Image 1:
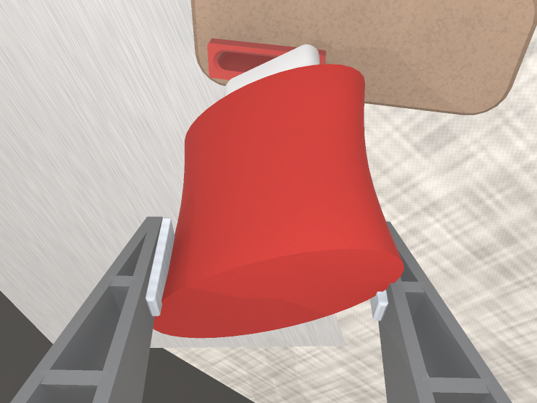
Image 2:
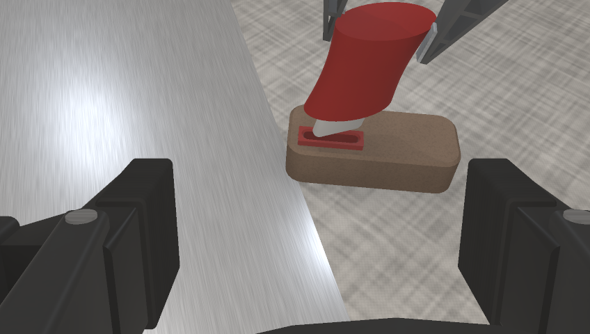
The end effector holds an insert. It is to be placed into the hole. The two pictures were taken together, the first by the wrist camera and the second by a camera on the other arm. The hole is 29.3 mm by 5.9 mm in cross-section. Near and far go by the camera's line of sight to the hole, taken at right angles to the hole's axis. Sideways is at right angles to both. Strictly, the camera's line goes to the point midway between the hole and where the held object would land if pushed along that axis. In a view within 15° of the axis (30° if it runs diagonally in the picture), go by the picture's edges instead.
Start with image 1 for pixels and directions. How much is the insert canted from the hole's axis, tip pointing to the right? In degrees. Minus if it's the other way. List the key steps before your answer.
Tip at x=270, y=69
50 mm back along its center line: x=267, y=199
If it were straight, that would be at x=224, y=178
The difference has a component of 48.9 px to the right
At about 4.77 px/mm, that's 48.9 / 4.77 = 10.3 mm
Its back end leans asin(10.3 / 50) = 12° that way, so its tip points to the left
Answer: -12
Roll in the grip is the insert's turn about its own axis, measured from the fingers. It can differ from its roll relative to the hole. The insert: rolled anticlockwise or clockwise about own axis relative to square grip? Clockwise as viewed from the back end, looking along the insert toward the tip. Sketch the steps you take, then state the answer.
Across its tip, its midline runs from x=230, y=88 to x=314, y=49
Square in the fingers, that would run from x=222, y=68 to x=318, y=70
So it's rolled about 29° anticlockwise
Answer: anticlockwise
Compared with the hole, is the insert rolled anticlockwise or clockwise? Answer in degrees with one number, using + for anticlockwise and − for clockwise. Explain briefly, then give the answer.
Across its tip, its midline runs from x=230, y=88 to x=314, y=49
Matched to the hole, that would run from x=222, y=68 to x=318, y=70
So it's rolled about 29° anticlockwise
Answer: +29
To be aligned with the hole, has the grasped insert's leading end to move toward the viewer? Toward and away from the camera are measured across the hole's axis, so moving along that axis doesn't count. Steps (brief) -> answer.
Image 1: tip at x=270, y=69, hole at x=264, y=67
Image 2: tip at x=336, y=128, hole at x=331, y=135
Let g be the gap along the axis, d the offset away from image 1's camera, and s the offset to the right in image 1
s ≈ 1.8 mm
In image 1 it looks 0.0 mm out along the axis: 0.47 g + 0.88 d - 0.01 s = 0.0
In image 2 it looks 4.2 mm out along the axis: 0.71 g - 0.68 d - 0.19 s = 4.2
Solving: g = 4.2 mm, d = -2.2 mm
Answer: no
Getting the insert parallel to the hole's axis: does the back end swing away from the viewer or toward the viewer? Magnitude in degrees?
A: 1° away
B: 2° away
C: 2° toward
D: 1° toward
C
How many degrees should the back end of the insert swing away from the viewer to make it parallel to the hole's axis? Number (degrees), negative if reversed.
-2
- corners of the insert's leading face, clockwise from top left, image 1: x=225, y=81, x=310, y=41, x=318, y=57, x=234, y=95
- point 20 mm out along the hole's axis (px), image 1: x=249, y=100
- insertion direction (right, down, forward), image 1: [0.19, -0.65, 0.74]
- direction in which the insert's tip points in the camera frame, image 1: [0.01, -0.74, 0.68]
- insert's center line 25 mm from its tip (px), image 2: x=351, y=97
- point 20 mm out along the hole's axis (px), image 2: x=335, y=107
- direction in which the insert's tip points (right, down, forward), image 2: [-0.23, 0.56, 0.80]
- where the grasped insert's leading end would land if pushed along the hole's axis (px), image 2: x=335, y=134
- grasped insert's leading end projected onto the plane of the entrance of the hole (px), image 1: x=273, y=63
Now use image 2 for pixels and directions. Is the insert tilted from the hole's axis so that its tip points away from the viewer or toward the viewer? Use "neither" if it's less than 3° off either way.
away
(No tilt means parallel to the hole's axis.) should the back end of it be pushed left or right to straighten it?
left
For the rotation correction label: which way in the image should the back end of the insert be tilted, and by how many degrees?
Left, 11°
